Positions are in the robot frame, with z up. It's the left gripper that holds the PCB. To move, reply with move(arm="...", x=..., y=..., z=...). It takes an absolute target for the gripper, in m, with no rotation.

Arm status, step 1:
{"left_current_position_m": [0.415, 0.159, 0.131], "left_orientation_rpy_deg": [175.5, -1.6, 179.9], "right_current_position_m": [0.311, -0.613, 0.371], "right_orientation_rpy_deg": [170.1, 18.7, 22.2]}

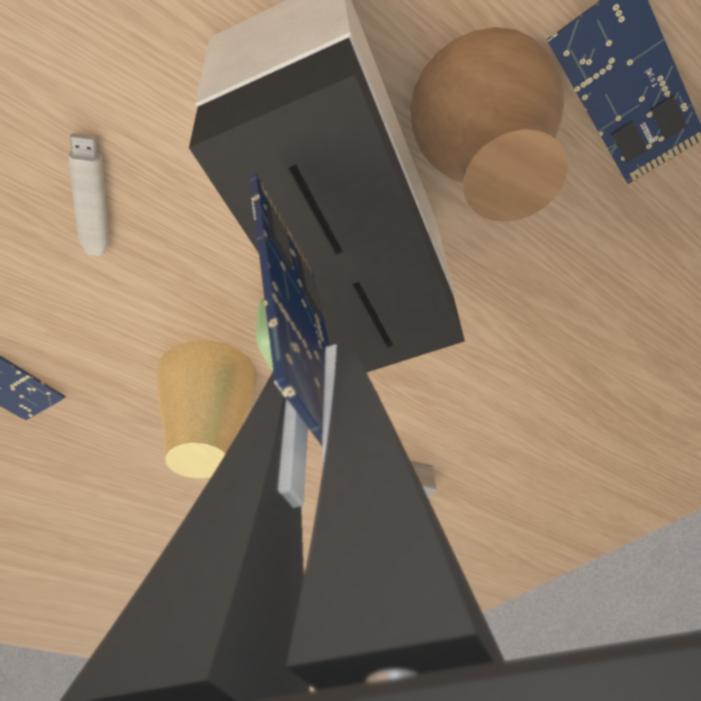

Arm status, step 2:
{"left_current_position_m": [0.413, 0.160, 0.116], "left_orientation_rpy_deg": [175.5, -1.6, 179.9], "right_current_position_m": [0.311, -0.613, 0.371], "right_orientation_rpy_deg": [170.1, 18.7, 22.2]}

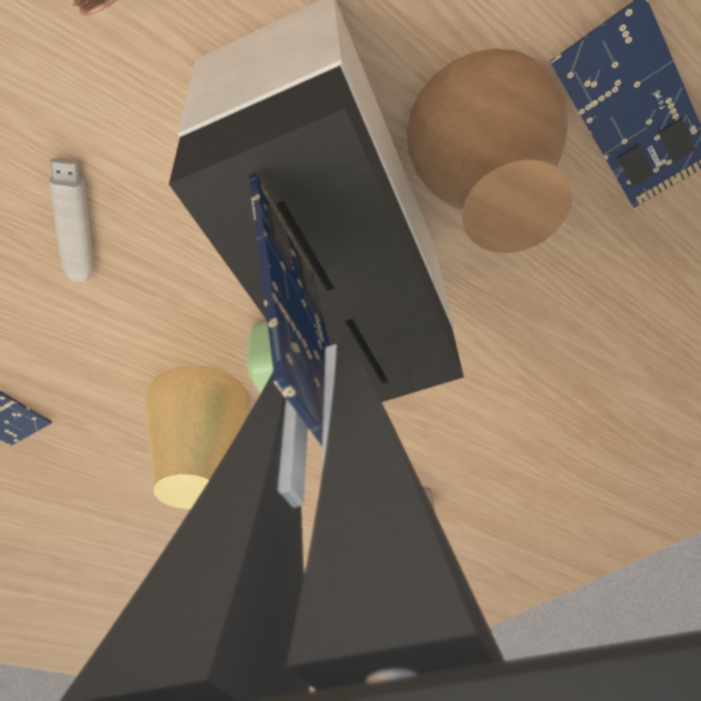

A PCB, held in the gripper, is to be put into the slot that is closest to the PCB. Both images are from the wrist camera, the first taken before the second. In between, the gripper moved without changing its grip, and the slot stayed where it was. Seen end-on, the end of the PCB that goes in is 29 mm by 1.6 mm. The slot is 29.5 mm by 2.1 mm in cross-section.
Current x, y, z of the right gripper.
[0.311, -0.613, 0.371]

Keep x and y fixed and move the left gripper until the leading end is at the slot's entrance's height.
move(arm="left", x=0.413, y=0.160, z=0.113)

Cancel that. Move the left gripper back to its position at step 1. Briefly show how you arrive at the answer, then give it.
Now at [0.413, 0.160, 0.116]
Move by [0.002, -0.001, 0.015]
x: 0.413 + 0.002 = 0.415
y: 0.160 - 0.001 = 0.159
z: 0.116 + 0.015 = 0.131
Answer: move(arm="left", x=0.415, y=0.159, z=0.131)

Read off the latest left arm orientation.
[175.5, -1.6, 179.9]

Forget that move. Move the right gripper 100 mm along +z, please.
move(arm="right", x=0.311, y=-0.613, z=0.471)
